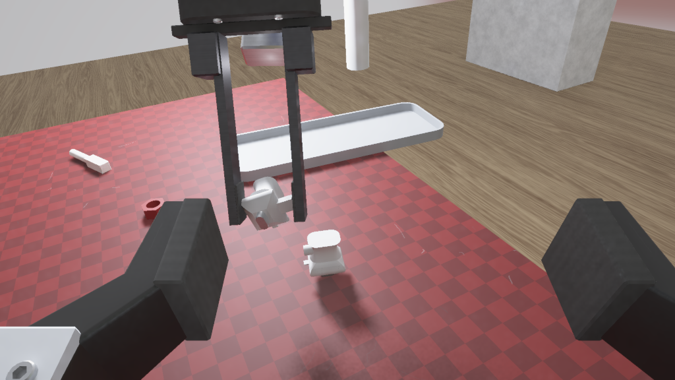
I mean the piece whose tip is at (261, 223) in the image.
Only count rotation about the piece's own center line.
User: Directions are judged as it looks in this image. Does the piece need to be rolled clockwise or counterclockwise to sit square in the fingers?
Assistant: Clockwise

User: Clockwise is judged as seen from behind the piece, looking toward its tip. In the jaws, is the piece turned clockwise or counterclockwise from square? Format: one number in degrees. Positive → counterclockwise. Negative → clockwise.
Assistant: -17.5

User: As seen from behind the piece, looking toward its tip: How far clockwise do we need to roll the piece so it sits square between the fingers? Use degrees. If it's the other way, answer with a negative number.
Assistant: -17.5

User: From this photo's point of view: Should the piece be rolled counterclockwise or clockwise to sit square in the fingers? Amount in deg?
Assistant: 17.5° clockwise
